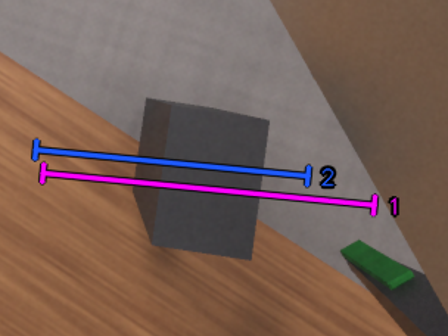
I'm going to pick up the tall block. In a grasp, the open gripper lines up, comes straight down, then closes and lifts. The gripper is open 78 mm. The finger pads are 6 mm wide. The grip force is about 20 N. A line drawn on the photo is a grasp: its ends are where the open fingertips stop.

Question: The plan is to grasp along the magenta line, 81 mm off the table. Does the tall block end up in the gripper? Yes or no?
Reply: Yes
